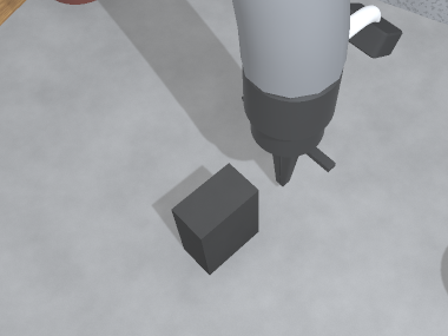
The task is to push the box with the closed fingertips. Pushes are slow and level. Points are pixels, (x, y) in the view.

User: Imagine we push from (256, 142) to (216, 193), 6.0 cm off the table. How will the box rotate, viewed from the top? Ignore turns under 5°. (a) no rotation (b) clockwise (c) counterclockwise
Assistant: c

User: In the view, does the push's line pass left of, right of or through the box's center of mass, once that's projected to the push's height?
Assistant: Left of it

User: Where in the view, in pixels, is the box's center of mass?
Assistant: (218, 221)
